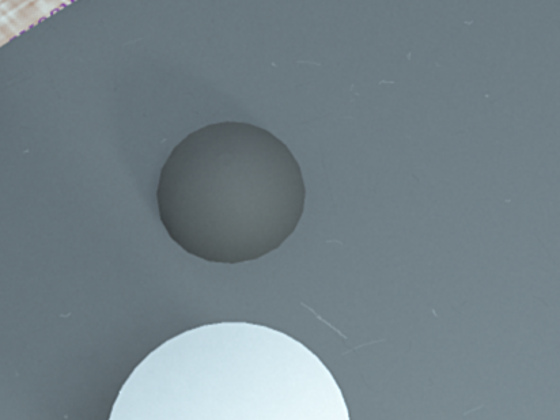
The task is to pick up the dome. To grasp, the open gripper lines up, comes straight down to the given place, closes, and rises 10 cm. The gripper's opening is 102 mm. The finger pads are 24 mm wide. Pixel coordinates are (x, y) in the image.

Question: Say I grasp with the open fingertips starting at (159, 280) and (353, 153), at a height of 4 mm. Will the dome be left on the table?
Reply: No.
